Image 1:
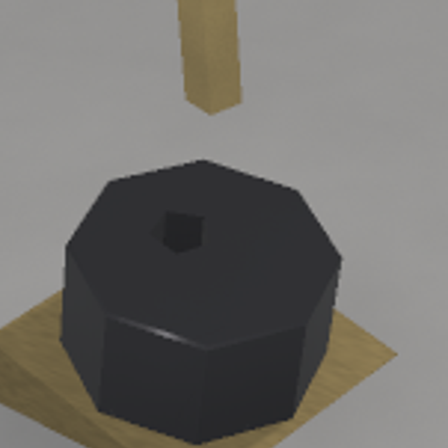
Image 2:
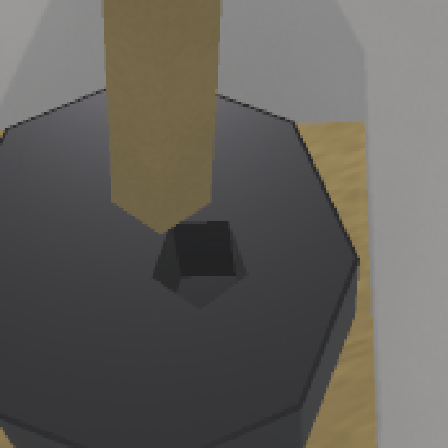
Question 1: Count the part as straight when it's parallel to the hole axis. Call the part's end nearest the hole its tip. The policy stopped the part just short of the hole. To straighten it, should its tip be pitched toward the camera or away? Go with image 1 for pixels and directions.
Its tip should be pitched toward the camera.
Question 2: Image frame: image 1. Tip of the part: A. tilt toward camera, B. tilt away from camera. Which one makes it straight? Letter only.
A
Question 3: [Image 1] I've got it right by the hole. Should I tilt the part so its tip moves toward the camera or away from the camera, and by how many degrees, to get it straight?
Tip toward the camera, 3°
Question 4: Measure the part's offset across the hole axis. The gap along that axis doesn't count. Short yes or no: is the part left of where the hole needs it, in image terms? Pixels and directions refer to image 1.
No
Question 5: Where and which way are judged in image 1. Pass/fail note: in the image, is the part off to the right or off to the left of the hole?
Off to the right
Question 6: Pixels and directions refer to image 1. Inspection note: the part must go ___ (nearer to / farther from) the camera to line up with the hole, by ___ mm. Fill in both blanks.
Nearer to, 0.7 mm
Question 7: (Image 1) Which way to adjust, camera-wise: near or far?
Near.
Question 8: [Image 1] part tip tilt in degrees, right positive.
8
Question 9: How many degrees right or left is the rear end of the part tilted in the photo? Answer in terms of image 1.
8° left.
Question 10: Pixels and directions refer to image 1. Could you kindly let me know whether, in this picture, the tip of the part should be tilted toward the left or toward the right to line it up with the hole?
The tip should be tilted toward the left.
